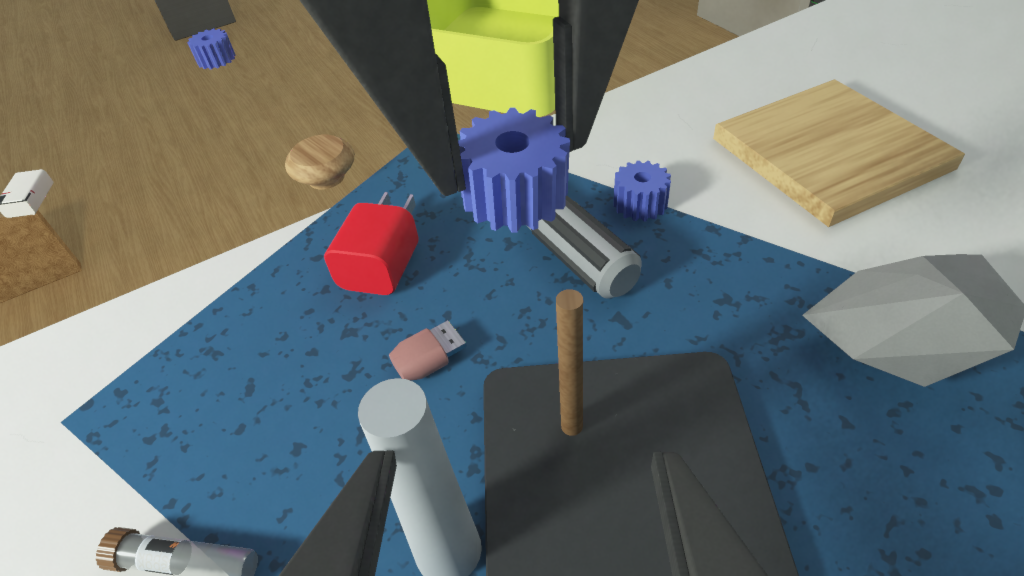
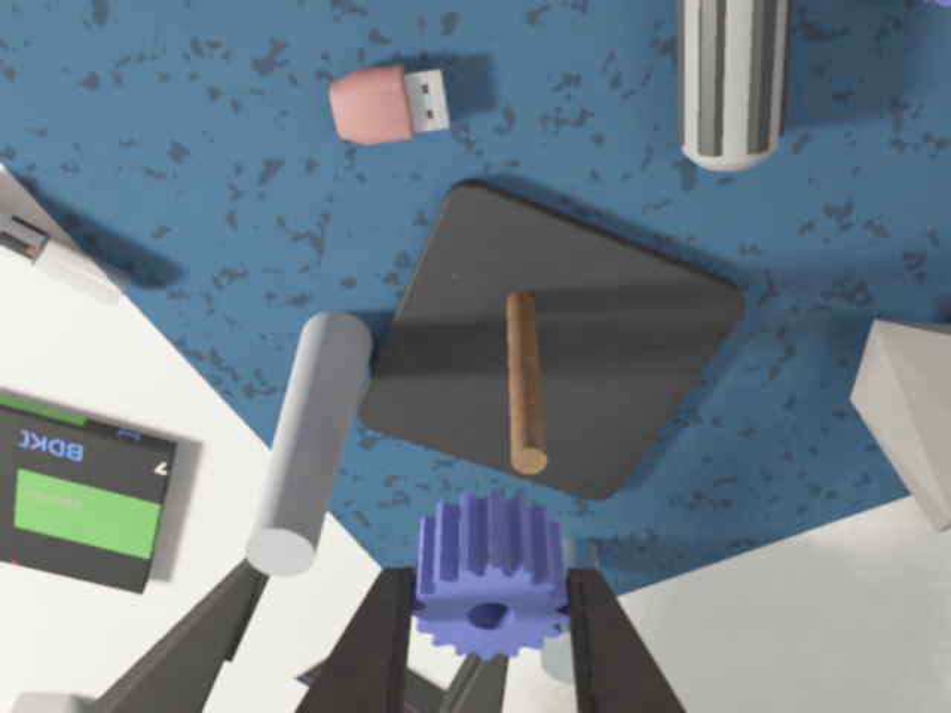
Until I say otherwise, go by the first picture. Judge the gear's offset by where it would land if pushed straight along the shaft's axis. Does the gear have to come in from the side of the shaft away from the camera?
Yes
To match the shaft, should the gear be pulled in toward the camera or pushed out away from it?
Pulled in
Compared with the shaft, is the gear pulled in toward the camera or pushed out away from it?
Pushed out
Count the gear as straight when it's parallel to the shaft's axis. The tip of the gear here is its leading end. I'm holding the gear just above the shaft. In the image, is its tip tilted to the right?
No
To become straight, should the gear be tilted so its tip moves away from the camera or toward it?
It should be tilted so its tip moves toward the camera.
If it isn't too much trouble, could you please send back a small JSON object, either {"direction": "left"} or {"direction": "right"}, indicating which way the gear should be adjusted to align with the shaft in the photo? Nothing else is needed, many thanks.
{"direction": "right"}
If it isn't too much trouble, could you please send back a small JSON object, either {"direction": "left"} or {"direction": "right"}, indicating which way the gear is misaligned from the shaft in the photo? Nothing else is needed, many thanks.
{"direction": "left"}
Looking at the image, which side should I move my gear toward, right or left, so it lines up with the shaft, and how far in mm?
Right, 12 mm
